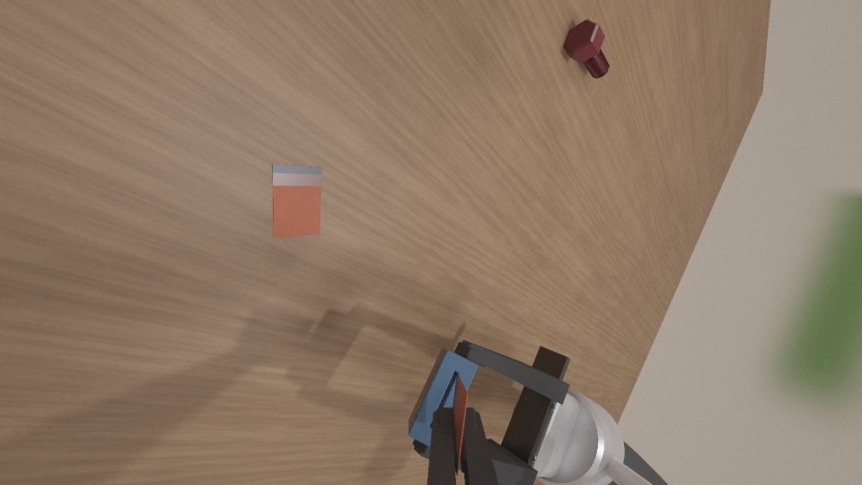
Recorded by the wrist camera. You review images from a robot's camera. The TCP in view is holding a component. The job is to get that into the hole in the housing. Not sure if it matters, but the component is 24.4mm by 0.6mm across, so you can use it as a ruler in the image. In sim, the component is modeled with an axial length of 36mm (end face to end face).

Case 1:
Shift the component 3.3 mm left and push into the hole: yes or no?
No. Swing the component's rear end 2.8° right and 2.3° up in the image, pivoting on its leading end. Turn it 17.8° clockwise, as seen from its rear end. Then make that move, and slide it straight in.
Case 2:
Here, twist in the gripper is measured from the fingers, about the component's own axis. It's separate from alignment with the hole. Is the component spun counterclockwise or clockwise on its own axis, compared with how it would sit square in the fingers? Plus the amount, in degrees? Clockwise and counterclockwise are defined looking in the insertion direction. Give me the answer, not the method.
7.9° clockwise
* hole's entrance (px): (444, 399)
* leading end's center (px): (453, 403)
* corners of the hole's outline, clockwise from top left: (454, 370), (458, 372), (432, 429), (429, 427)
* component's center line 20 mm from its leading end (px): (457, 417)
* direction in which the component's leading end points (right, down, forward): [-0.01, 0.19, 0.98]
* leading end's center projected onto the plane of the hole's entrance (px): (451, 399)
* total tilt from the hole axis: 3.6°
